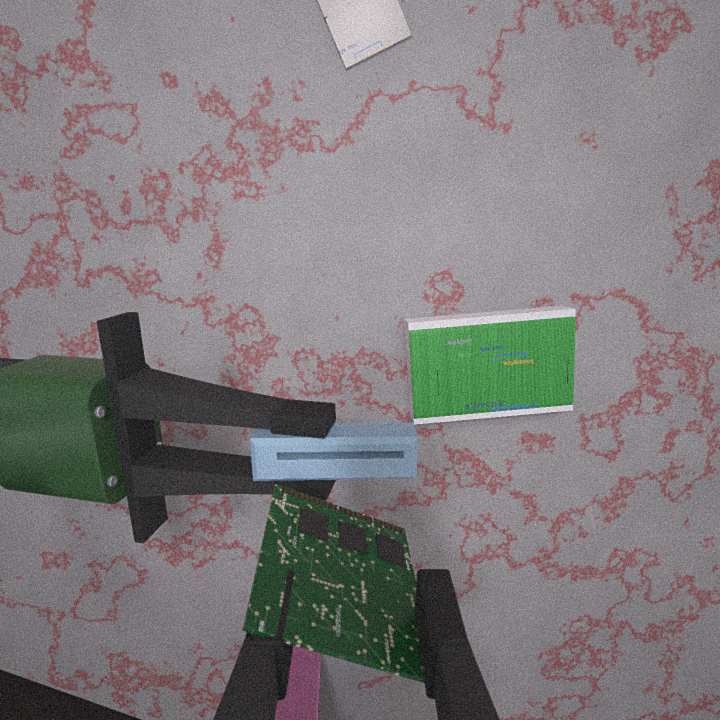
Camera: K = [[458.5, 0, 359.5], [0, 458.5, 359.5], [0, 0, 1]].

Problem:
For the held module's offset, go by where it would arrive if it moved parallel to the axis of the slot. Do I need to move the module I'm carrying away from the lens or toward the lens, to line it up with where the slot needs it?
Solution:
I need to move it toward the lens.
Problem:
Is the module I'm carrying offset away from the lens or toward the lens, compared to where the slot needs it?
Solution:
It's offset away from the lens.
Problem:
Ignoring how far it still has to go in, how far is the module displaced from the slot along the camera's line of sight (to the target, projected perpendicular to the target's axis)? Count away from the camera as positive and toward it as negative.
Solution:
+6.9 mm
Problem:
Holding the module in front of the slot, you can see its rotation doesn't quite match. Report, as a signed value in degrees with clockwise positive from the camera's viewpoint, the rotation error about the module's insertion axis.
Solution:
+24 degrees
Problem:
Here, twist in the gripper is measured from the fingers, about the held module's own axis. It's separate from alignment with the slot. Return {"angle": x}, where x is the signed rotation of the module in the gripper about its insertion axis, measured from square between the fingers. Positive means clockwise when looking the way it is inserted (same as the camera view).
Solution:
{"angle": 24}
